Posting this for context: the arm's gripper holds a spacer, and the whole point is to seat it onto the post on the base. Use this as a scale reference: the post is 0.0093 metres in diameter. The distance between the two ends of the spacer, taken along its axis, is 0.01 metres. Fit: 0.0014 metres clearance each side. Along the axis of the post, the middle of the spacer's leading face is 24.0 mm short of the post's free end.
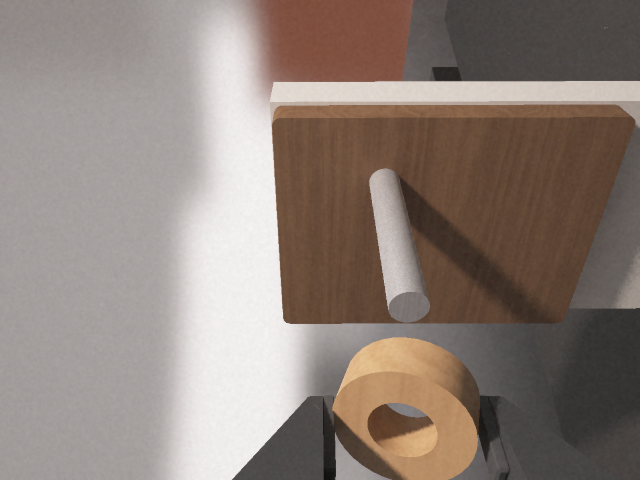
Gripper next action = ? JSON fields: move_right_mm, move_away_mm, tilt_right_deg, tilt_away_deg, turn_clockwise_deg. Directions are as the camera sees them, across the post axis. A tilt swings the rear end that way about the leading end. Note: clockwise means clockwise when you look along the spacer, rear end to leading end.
{"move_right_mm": 2.8, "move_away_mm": 1.6, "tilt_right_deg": 15, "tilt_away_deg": 13, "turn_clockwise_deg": 0}
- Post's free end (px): (409, 307)
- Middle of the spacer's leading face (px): (410, 392)
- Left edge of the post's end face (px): (388, 310)
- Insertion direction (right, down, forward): [0.00, -0.58, 0.81]
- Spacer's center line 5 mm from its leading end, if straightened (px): (414, 415)
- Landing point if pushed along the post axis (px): (395, 304)
